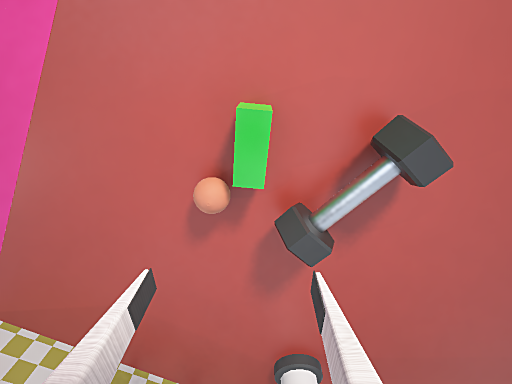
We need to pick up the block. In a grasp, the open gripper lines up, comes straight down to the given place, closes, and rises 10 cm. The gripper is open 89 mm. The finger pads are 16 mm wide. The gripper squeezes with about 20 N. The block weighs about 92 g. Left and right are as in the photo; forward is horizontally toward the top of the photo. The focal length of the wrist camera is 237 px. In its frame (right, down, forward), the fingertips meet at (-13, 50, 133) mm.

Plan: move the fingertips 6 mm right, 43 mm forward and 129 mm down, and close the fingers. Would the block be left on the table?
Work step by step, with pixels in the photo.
Open fingertips: (206, 144) and (297, 144)
Their height above the table: 33 mm
Way in: clear.
The fingers overlap it by 10 mm from their tips.
Width at the pads: 32 mm
Once gripped, the pads press on it about 5° from head-on.
Weight: about 92 g
Center of mass: (251, 145), 4 mm horizontally from the middle of where it's gripped
The pads can hold that.
Answer: No.

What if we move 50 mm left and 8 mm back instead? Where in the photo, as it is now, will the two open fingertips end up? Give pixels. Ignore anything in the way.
(73, 287) and (224, 289)
